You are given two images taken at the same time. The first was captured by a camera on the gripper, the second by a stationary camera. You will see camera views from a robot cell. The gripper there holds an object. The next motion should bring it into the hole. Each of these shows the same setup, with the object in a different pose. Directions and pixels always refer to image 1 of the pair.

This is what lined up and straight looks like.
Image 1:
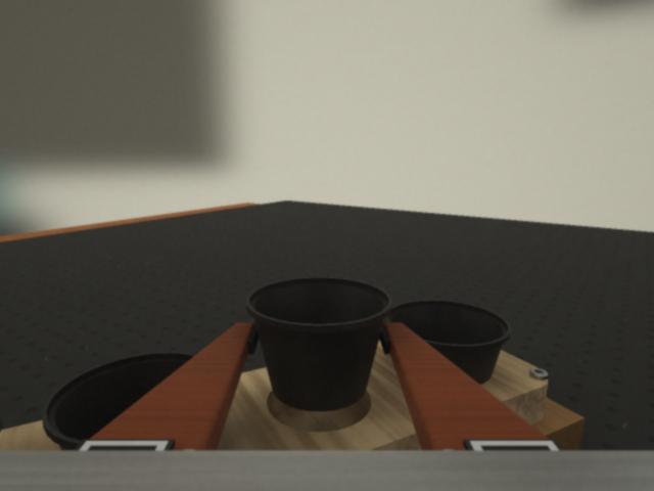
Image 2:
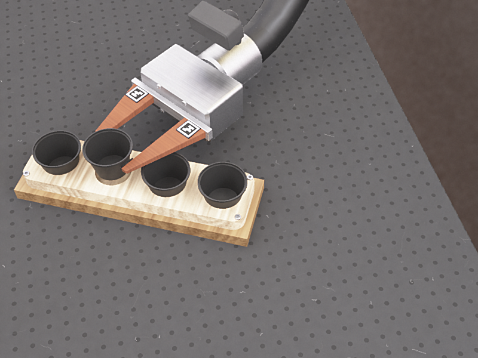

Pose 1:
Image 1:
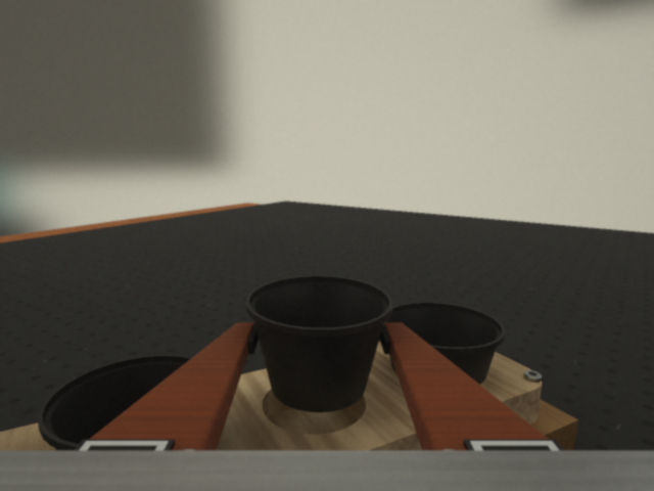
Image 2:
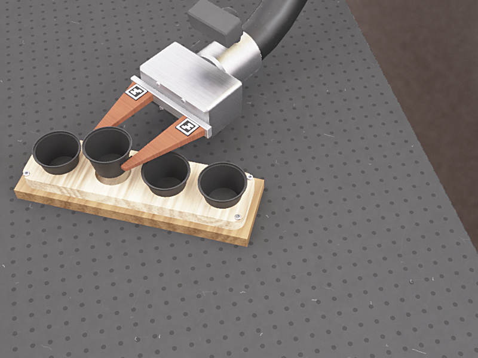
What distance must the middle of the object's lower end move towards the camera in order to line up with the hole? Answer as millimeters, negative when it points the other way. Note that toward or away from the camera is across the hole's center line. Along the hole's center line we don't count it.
-0.2

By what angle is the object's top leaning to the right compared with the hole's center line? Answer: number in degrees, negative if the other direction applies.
1

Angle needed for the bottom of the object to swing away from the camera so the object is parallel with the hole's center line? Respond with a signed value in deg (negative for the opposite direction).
-2
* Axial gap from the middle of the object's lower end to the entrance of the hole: 6.7 mm

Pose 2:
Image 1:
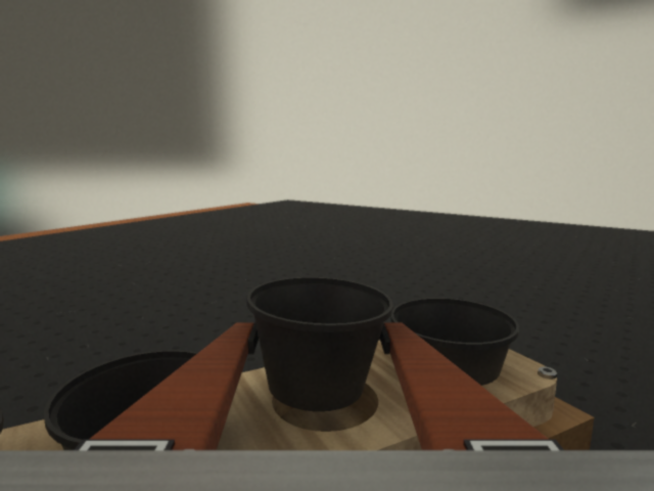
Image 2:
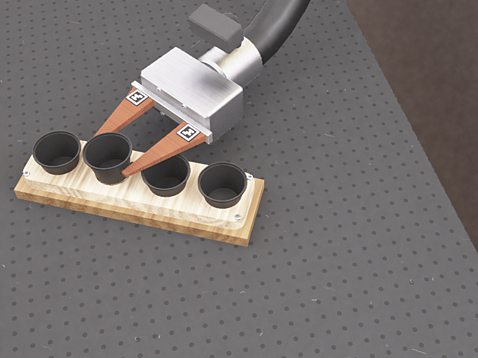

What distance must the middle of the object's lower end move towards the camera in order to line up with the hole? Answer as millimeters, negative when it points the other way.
2.0

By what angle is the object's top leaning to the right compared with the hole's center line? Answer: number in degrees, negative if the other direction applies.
3

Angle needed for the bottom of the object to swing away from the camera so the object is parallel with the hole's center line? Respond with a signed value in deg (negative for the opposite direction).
0
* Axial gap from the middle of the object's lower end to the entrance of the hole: 3.9 mm

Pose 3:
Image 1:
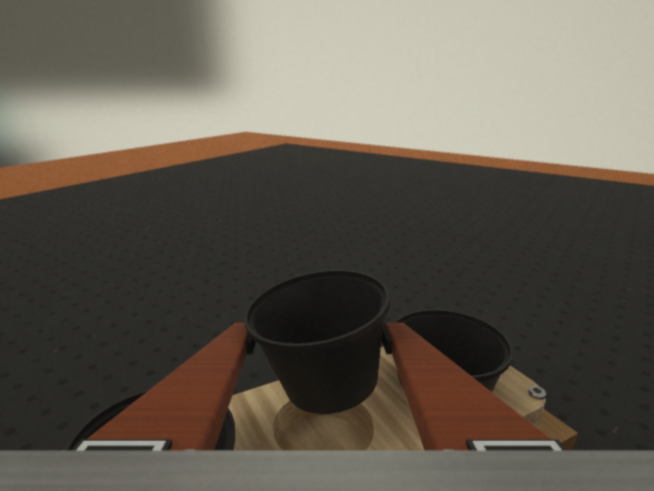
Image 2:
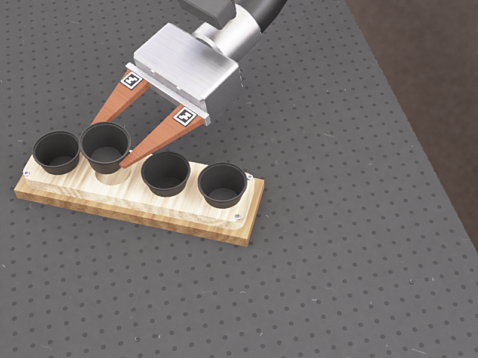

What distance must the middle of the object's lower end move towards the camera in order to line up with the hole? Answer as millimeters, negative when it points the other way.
2.7

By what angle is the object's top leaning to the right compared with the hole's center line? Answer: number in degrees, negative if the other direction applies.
-10
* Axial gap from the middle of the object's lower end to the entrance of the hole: 16.5 mm

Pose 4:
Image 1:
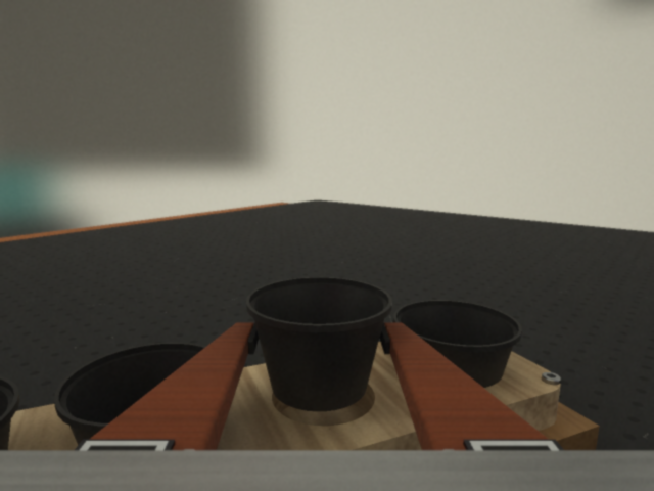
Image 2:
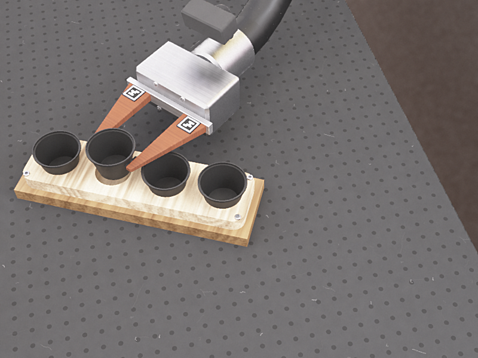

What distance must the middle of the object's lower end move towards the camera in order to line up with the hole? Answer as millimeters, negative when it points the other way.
-2.1

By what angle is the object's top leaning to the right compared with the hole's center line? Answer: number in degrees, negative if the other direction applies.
0

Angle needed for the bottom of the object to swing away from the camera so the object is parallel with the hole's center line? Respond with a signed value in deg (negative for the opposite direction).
0
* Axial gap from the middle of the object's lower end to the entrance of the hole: 4.9 mm

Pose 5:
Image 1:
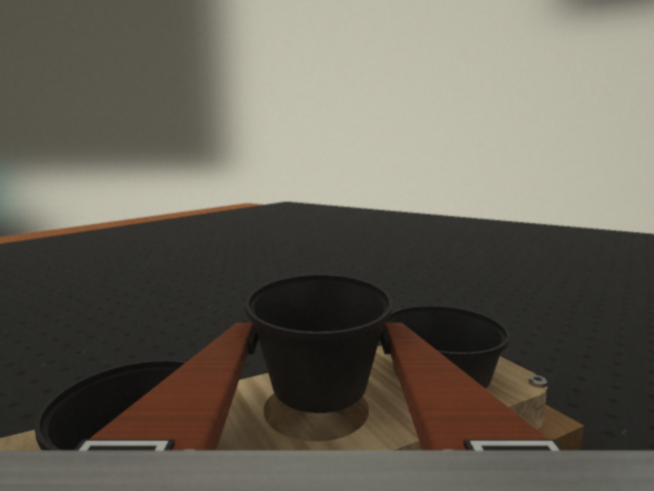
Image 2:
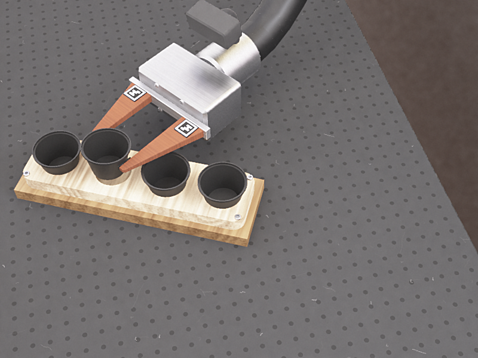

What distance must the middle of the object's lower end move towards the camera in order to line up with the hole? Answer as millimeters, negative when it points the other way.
2.9

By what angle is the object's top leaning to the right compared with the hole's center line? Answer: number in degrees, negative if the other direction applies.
0

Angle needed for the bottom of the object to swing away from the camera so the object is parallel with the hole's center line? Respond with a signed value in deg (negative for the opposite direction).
-4
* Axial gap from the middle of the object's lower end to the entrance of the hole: 7.2 mm
